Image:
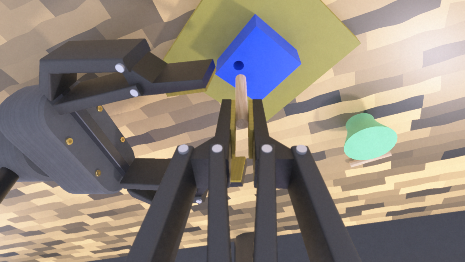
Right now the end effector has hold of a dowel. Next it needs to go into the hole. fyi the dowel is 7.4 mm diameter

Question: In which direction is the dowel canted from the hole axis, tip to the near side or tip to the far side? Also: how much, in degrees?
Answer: 0°

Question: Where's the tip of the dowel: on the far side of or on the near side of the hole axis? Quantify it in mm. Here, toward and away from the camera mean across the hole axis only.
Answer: 0.3 mm to the near side

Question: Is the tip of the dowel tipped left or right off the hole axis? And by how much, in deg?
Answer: 1° left
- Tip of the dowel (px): (240, 78)
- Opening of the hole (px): (238, 65)
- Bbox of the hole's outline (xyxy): [233, 60, 243, 70]
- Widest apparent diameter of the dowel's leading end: 11 px
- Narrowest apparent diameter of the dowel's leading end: 9 px
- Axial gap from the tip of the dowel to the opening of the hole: 18.3 mm
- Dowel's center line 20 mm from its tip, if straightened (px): (240, 96)
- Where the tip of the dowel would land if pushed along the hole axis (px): (240, 65)
